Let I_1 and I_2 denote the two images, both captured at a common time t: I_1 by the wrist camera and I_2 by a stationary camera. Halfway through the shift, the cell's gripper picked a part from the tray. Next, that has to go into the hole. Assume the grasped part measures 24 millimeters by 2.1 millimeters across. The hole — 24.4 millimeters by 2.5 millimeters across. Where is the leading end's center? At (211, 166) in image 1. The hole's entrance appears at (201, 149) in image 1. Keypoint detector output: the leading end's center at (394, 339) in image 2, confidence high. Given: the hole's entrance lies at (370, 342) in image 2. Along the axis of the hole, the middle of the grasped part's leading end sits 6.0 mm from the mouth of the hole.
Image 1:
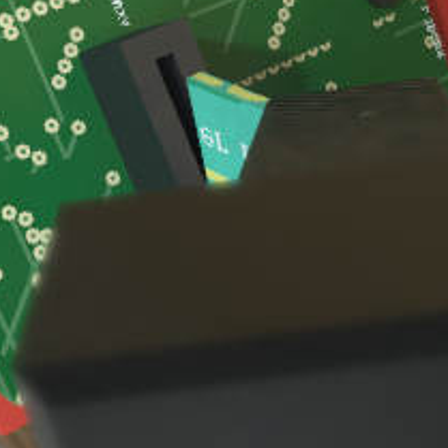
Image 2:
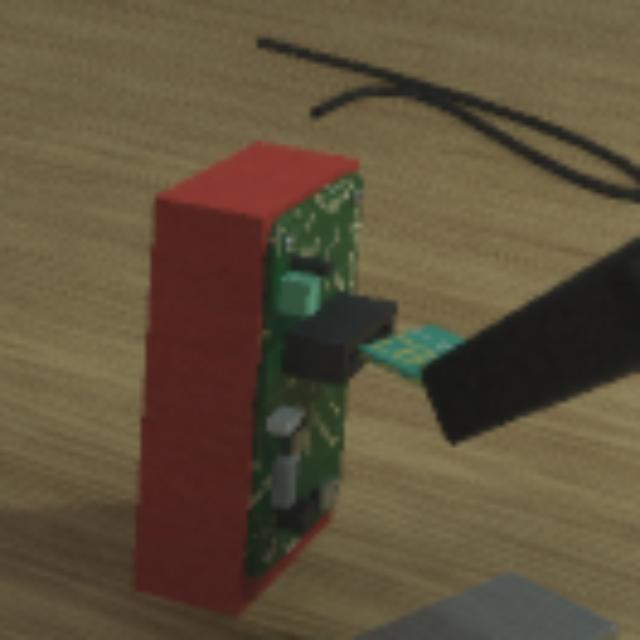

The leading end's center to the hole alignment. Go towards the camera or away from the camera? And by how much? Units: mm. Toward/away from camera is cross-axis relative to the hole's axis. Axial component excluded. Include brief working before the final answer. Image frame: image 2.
Image 2: leading end at (394, 339), hole at (370, 342)
Image 1: leading end at (211, 166), hole at (201, 149)
Let g be the gap along the axis, d the offset away from image 2's camera, and s the offset downward in image 2
s ≈ -1.7 mm
In image 2 it looks 5.0 mm out along the axis: 0.95 g + 0.32 d = 5.0
In image 1 it looks 2.1 mm across the axis (down is positive): -1.0 d + 0.03 s = 2.1
Solving: g = 6.0 mm, d = -2.2 mm
Final answer: 2.2 mm away
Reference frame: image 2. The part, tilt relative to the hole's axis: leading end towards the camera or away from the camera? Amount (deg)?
18 degrees away
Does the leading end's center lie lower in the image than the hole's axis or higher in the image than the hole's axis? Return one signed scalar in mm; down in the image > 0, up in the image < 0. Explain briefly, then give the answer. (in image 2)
Leading end at (394, 339), hole at (370, 342)
Gap along the axis ≈ 6.0 mm
Pushed straight in, it lands at (368, 334)
Its miss has a component of 8.0 px up in the image
Scale that way ≈ 4.69 px/mm
Offset = 8.0 / 4.69 = 1.7 mm
Final answer: -1.7
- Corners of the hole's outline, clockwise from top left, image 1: (154, 59), (172, 52), (246, 234), (229, 243)
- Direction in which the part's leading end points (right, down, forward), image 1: [-0.69, -0.30, 0.66]
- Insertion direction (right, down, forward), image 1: [-0.56, 0.00, 0.83]
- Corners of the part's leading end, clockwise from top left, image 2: (357, 347), (431, 323), (430, 332), (356, 356)
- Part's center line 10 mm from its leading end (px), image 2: (429, 355)
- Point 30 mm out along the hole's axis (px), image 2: (501, 369)
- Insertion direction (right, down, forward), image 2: [-0.94, -0.14, 0.30]
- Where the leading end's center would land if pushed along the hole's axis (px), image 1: (189, 167)
